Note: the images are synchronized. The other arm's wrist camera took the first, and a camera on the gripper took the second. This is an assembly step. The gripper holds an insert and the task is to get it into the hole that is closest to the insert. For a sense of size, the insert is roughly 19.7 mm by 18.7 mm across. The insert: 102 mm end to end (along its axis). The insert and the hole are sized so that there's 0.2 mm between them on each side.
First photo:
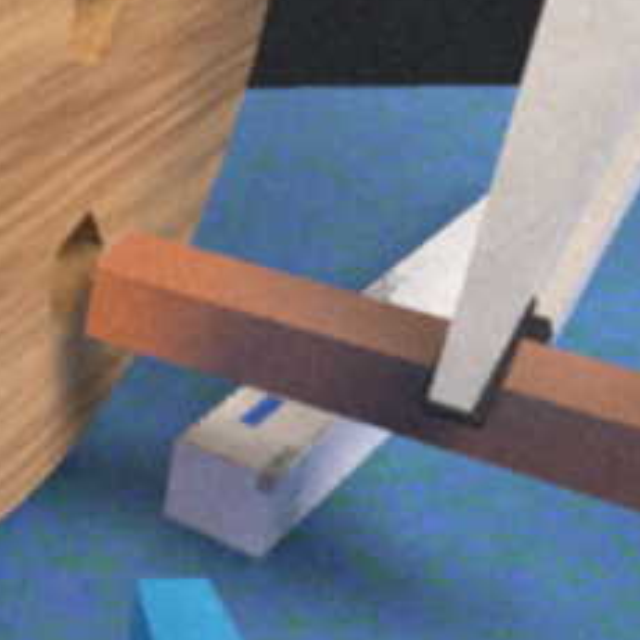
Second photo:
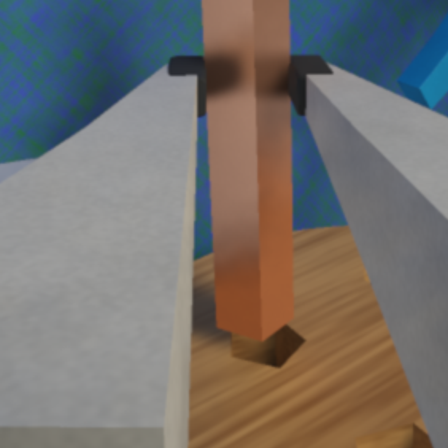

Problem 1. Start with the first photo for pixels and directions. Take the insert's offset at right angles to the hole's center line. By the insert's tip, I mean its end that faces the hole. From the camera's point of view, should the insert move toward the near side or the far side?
Toward the near side.
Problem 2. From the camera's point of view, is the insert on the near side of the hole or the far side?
The far side.
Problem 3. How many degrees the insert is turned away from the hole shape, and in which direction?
7° clockwise
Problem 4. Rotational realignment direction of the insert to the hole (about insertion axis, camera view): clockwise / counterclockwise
counterclockwise
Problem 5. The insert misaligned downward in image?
Yes
